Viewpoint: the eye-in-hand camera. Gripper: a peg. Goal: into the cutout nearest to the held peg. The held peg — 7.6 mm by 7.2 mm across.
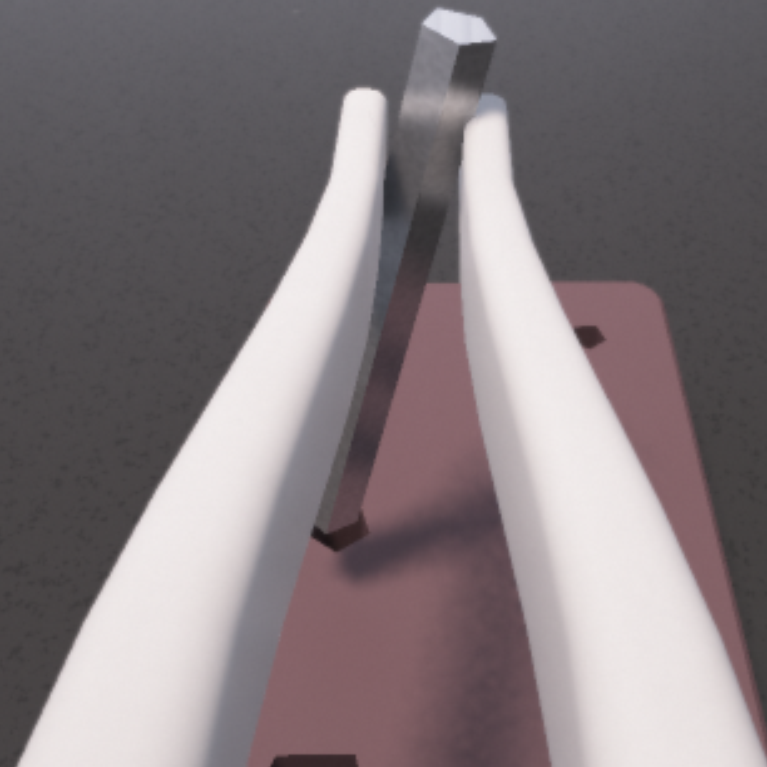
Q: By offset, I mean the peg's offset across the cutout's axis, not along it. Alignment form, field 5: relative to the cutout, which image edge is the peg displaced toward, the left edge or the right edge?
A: Left edge
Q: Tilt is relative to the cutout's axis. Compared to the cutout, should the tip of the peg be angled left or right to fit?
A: Right.
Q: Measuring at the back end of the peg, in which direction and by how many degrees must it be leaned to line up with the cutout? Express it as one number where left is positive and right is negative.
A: +14°
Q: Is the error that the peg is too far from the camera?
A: No
